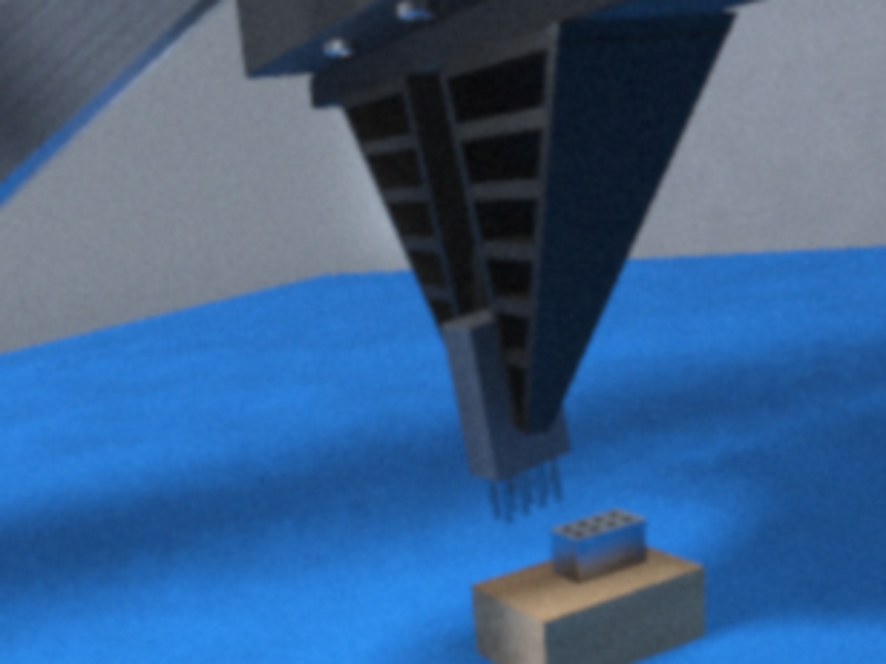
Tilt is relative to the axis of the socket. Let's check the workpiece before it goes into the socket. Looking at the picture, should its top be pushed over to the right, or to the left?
Right
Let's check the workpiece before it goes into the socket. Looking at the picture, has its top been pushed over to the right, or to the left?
Left
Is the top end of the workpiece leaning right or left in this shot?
Left.
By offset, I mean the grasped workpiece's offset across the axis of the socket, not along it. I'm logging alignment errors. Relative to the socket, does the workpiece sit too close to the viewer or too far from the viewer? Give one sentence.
It sits too close to the viewer.
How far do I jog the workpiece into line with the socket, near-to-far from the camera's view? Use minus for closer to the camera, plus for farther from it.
+9.0 mm
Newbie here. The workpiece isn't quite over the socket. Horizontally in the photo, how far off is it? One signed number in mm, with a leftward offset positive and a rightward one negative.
+11.7 mm
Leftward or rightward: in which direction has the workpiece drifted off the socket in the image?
Leftward
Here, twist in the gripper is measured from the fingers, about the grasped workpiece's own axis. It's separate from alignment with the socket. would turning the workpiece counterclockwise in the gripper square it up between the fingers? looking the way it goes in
no
